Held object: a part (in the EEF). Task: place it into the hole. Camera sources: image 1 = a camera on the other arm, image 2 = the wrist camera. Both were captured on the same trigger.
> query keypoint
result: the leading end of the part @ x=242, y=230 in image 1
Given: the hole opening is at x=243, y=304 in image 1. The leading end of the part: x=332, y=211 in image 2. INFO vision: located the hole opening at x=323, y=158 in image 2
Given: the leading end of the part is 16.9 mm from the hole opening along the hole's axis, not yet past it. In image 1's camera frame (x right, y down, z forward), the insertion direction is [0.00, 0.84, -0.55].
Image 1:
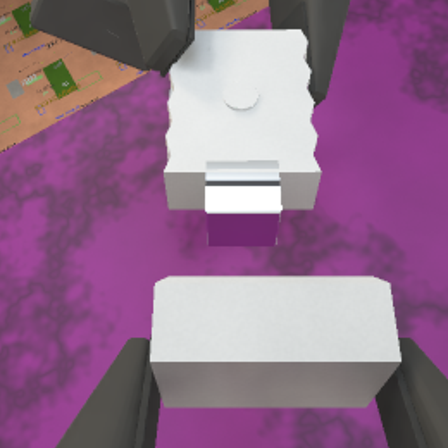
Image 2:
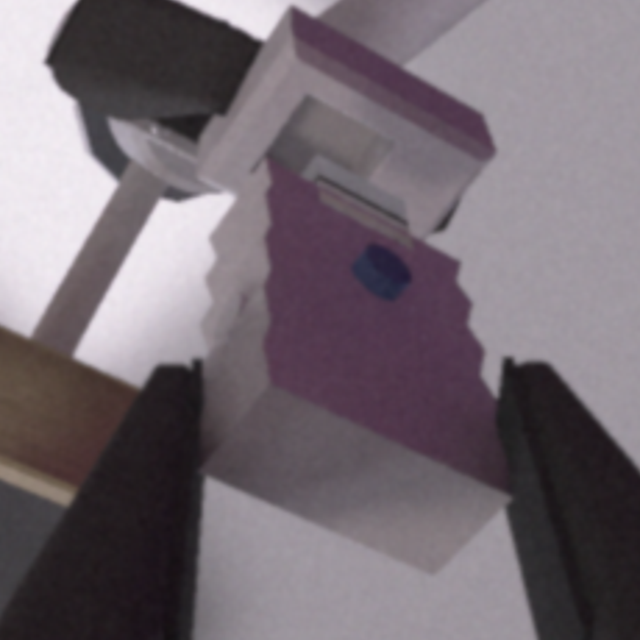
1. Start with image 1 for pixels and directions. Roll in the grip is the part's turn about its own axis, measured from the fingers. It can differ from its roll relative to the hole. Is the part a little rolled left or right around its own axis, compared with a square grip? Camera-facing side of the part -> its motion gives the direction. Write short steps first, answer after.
Across its tip, its midline runs from x=207, y=231 to x=277, y=230
Square in the fingers, that would run from x=212, y=222 to x=270, y=239
So it's rolled about 32° left
=> left
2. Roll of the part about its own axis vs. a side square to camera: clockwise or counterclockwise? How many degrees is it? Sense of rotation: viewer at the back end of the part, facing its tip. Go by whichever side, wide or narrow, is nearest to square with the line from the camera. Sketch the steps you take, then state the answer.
Across its tip, its midline runs from x=207, y=231 to x=277, y=230
Square to the camera, that would run from x=208, y=231 to x=277, y=230
So it's rolled about 2° counterclockwise
=> counterclockwise, 2°
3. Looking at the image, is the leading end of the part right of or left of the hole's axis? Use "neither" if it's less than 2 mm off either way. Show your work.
Tip at x=242, y=230, hole at x=243, y=304
Gap along the axis ≈ 16.9 mm
Pushed straight in, it lands at x=243, y=306
Its miss has a component of 0.5 px right
Scale that way ≈ 5.04 px/mm
Offset = 0.5 / 5.04 = 0.1 mm
=> neither
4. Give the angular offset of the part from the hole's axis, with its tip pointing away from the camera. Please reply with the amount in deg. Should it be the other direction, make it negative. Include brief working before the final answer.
Tip at x=242, y=230
50 mm back along its center line: x=238, y=58
If it were straight, that would be at x=239, y=57
The difference has a component of 0.8 px away from the camera
At about 2.71 px/mm, that's 0.8 / 2.71 = 0.3 mm
Its back end leans asin(0.3 / 50) = 0° that way
=> 0
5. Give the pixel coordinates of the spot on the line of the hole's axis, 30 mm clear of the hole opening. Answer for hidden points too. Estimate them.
x=241, y=177
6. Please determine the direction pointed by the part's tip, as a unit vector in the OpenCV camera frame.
[0.00, 0.83, -0.55]
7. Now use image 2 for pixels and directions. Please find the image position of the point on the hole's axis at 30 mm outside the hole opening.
x=332, y=267
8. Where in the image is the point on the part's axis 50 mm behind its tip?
x=355, y=465
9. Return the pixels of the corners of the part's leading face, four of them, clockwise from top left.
x=317, y=154, x=399, y=198, x=346, y=266, x=265, y=225
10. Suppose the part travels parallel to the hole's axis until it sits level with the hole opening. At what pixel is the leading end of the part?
x=327, y=155
